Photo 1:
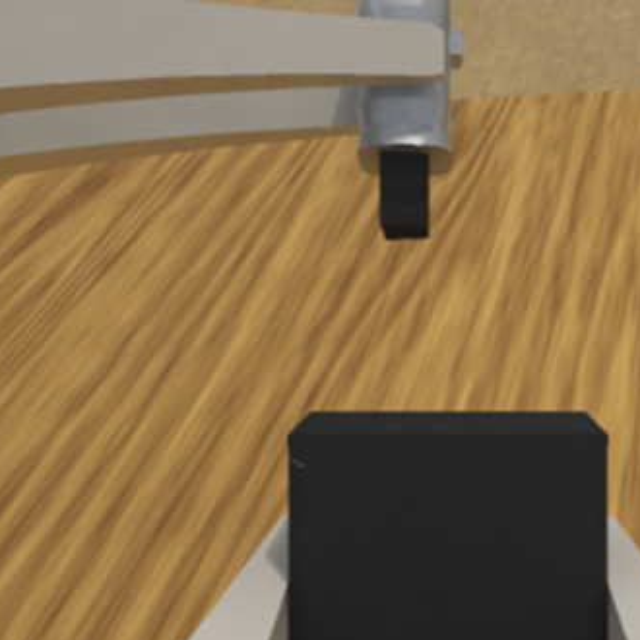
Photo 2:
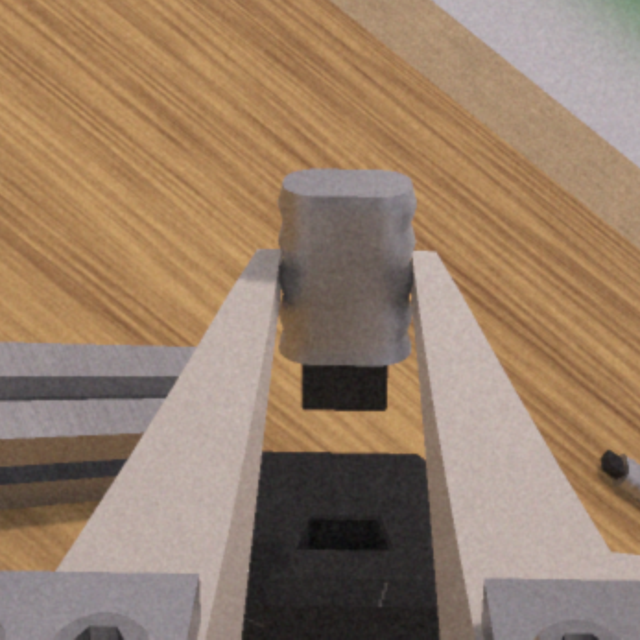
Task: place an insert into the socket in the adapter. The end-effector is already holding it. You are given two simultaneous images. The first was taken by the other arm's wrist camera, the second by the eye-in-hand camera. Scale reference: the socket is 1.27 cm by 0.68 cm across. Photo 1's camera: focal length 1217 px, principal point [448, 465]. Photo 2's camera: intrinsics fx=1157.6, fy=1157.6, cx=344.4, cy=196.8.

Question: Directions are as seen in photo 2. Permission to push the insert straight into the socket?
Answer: Yes. It's lined up and straight, so guide it straight in.
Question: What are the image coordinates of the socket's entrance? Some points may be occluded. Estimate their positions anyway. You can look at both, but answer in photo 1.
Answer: [405, 413]
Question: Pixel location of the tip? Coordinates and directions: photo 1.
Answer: [405, 233]
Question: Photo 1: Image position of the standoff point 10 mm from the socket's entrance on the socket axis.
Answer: [405, 326]
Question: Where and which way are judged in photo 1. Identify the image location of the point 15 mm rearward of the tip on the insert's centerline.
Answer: [405, 101]
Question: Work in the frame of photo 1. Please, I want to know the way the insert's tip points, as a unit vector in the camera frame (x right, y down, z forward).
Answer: [0.00, 1.00, 0.02]
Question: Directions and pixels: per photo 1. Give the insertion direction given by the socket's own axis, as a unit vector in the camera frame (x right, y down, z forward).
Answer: [0.00, 1.00, 0.02]
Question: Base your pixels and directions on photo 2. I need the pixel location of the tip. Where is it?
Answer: [344, 400]
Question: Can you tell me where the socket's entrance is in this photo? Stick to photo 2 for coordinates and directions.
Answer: [343, 532]
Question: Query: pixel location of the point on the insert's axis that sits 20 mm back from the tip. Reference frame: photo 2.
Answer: [346, 260]
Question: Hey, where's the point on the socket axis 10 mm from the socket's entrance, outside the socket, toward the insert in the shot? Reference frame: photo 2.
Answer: [344, 469]
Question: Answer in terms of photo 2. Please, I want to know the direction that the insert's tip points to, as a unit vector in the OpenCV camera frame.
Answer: [-0.01, 0.94, 0.35]
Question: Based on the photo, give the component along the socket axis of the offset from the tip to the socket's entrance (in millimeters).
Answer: 20.6
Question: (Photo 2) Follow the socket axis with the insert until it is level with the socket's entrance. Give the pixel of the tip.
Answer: [342, 531]
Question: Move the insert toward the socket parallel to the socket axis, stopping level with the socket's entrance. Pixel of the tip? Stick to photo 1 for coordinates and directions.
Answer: [405, 413]
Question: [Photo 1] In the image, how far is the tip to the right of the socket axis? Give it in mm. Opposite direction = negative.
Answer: 0.1
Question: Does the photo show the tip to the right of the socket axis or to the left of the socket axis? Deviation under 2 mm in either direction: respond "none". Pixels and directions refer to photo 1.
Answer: none
